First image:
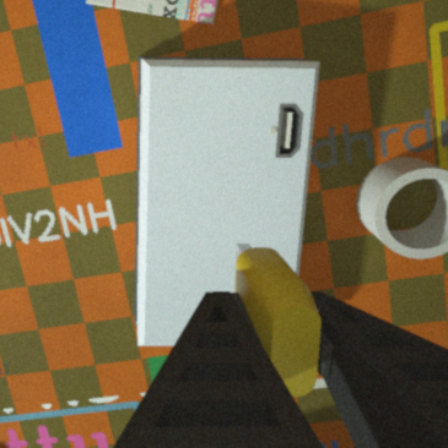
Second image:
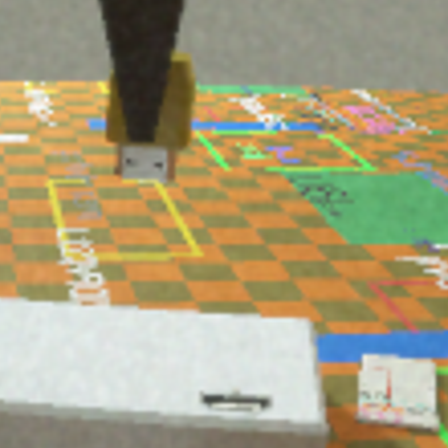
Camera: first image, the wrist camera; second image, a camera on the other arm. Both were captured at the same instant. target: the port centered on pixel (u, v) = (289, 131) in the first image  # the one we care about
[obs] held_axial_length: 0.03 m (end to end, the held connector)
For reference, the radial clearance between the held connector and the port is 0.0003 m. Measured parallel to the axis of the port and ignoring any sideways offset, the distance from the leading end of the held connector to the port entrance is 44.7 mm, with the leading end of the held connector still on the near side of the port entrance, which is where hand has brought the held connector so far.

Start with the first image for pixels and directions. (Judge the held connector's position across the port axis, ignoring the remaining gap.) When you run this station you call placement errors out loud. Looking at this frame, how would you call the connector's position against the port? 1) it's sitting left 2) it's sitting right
1
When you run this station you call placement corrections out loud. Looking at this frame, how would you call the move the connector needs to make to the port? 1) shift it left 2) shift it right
2
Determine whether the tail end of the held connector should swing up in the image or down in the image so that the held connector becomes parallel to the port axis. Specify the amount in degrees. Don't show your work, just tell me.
down, 2°
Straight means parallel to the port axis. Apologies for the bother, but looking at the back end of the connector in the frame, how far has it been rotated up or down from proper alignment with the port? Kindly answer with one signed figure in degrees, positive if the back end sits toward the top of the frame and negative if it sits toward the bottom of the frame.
+2°
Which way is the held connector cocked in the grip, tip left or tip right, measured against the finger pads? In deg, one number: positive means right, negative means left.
-1
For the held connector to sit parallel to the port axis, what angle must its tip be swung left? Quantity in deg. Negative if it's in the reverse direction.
-1
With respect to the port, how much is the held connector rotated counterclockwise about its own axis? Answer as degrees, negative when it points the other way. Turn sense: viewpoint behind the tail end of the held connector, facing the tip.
1
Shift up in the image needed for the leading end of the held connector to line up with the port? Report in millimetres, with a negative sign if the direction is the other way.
24.4
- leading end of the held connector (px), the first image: (244, 272)
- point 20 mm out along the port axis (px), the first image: (316, 143)
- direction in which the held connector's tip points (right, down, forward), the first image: [-0.03, -0.19, 0.98]
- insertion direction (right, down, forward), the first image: [-0.01, -0.22, 0.98]
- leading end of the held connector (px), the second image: (144, 177)
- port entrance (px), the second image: (236, 402)
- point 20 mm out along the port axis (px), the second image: (242, 327)
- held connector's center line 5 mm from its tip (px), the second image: (146, 157)
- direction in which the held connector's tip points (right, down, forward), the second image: [-0.10, 0.92, 0.39]
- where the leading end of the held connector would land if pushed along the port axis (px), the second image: (137, 345)
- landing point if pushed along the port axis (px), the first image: (208, 206)
